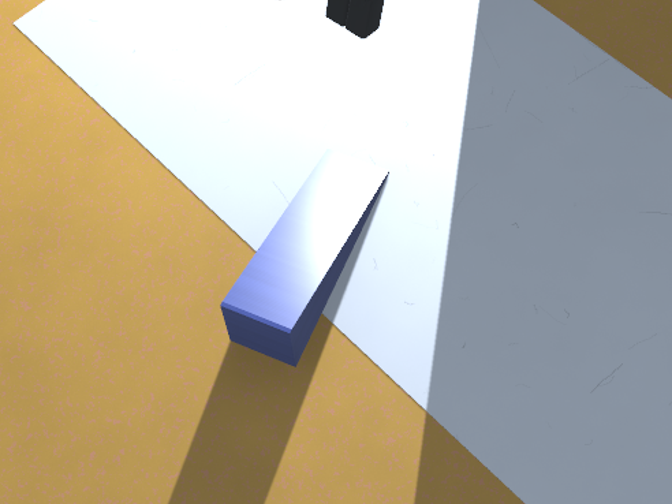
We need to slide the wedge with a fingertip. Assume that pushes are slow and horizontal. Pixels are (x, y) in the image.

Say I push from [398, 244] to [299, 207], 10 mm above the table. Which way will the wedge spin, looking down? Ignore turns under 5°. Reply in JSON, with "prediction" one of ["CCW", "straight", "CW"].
{"prediction": "CCW"}
